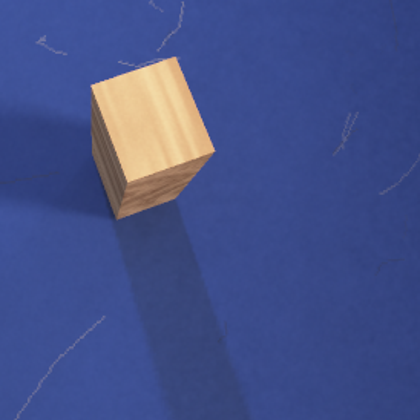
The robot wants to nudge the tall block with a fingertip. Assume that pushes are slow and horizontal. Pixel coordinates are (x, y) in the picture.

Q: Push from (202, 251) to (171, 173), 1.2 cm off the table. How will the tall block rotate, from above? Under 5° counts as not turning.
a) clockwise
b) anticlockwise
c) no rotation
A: b
